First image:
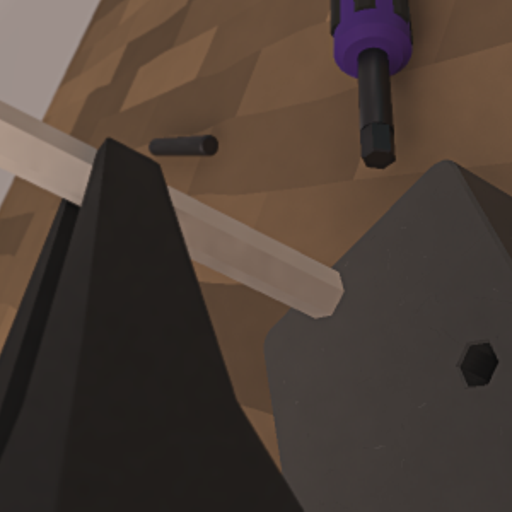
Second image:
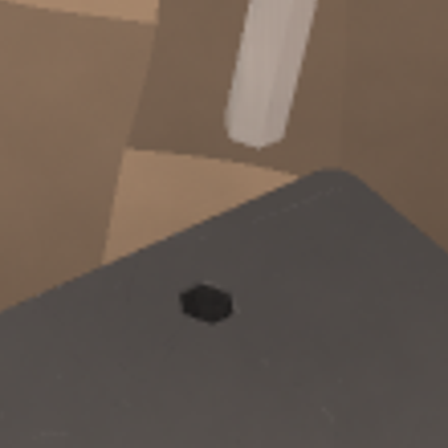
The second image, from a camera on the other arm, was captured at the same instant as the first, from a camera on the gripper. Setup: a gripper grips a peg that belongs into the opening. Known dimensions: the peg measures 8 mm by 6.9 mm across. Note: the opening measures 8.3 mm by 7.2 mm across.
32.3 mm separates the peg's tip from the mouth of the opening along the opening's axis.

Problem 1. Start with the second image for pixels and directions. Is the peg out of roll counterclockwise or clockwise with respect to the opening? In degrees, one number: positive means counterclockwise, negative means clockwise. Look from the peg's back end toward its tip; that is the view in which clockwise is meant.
-1
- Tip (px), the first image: [327, 295]
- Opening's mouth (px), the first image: [476, 363]
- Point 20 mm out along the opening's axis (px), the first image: [388, 319]
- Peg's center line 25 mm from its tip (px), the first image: [193, 229]
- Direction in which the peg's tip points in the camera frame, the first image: [0.83, 0.46, 0.31]
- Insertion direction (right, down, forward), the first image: [0.83, 0.46, 0.31]
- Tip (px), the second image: [253, 128]
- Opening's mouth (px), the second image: [207, 301]
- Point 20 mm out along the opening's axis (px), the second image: [231, 197]
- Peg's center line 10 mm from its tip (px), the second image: [267, 66]
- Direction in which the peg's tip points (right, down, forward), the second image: [-0.01, 0.66, 0.75]
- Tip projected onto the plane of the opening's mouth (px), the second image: [213, 302]
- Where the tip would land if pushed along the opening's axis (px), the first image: [475, 368]
